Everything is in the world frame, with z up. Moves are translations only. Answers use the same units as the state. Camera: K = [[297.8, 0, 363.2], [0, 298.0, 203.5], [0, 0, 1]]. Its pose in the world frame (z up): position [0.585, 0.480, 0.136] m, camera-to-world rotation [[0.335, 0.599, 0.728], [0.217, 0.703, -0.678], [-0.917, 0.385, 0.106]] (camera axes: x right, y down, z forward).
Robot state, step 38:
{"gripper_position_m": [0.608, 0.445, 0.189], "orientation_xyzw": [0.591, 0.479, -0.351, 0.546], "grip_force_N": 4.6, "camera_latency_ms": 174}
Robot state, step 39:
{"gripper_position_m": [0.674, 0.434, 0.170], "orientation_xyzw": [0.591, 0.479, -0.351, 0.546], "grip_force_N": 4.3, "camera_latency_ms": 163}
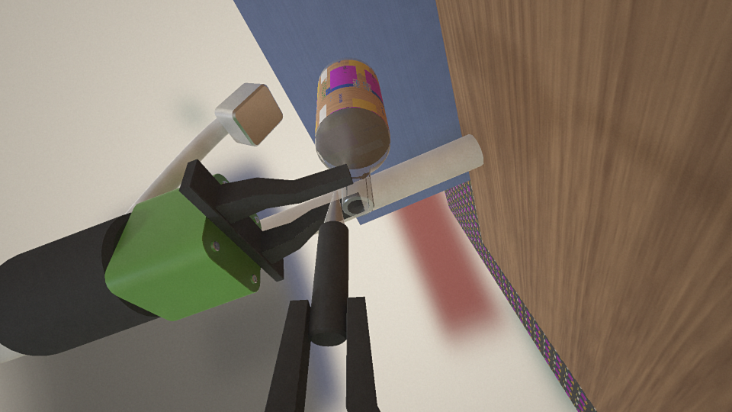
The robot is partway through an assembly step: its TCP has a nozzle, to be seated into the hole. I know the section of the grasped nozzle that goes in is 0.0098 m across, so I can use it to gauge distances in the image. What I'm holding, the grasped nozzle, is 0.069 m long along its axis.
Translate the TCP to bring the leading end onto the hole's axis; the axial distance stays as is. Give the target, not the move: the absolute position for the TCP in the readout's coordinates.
[0.692, 0.435, 0.165]

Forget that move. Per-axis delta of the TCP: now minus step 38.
[0.066, -0.011, -0.019]

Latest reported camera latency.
163 ms

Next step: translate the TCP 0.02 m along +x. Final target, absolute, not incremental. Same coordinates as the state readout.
[0.694, 0.434, 0.170]
